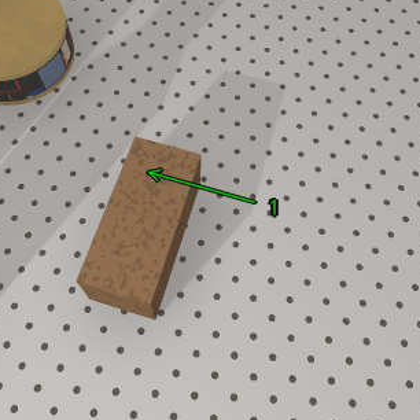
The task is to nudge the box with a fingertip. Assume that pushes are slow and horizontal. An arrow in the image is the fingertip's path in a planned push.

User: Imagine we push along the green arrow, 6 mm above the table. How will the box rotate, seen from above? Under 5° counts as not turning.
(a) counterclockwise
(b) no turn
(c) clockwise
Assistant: a
